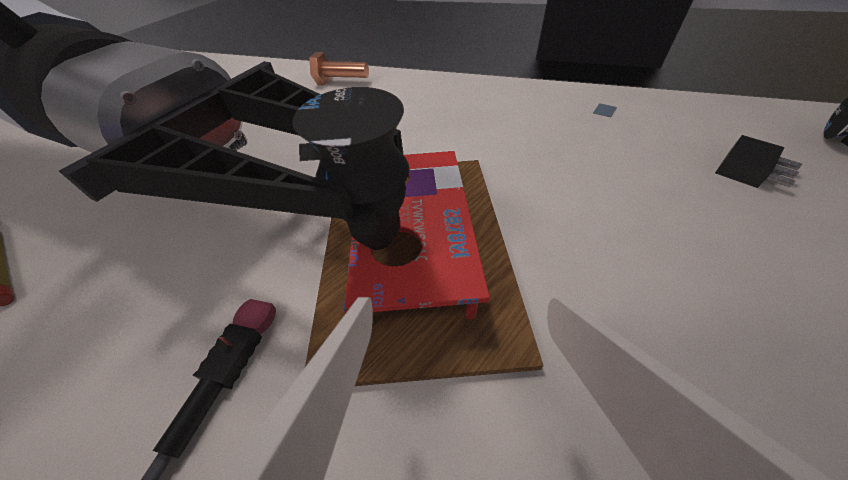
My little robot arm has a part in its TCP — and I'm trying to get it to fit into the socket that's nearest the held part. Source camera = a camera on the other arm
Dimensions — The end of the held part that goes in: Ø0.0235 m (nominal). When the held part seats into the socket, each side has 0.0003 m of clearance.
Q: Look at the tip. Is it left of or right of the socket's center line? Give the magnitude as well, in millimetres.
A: 7.9 mm left

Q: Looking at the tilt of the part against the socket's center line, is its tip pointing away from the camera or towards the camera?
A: away

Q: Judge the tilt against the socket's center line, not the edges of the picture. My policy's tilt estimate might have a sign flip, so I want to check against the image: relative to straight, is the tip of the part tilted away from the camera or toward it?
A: The tip is tilted away from the camera.

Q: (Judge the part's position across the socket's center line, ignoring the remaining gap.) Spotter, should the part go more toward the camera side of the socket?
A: Yes

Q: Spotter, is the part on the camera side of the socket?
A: No
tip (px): (378, 238)
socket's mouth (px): (396, 245)
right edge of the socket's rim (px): (421, 240)
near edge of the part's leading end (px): (380, 249)
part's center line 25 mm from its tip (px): (369, 201)
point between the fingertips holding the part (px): (375, 172)
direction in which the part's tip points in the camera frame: [0.04, 0.63, 0.78]

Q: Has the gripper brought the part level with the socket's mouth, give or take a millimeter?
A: yes
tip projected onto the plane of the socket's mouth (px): (378, 239)
